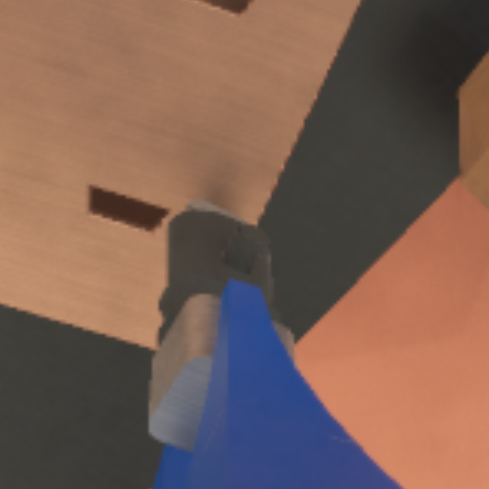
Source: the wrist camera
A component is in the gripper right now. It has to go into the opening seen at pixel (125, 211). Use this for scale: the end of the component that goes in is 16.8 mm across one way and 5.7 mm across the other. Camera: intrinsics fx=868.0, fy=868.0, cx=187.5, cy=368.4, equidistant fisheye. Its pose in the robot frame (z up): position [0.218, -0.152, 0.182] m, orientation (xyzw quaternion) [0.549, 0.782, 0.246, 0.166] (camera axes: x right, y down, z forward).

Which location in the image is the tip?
[218, 213]

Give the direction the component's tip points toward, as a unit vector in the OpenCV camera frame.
[0.01, -0.62, 0.78]

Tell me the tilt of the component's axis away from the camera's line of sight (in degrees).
28

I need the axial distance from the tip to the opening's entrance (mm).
1.8

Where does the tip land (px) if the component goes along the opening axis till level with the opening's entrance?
[218, 209]

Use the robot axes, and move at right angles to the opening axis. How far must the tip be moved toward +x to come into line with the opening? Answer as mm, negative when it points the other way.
7.0

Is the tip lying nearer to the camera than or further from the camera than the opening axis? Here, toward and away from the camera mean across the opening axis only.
nearer

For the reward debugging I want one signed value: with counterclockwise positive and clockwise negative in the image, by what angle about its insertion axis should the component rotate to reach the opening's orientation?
7°

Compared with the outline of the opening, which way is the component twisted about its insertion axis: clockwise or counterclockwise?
It's twisted clockwise.

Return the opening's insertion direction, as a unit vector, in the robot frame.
[-0.07, 0.00, -1.00]

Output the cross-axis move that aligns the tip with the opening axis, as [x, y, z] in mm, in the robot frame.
[7.0, -17.8, -0.5]
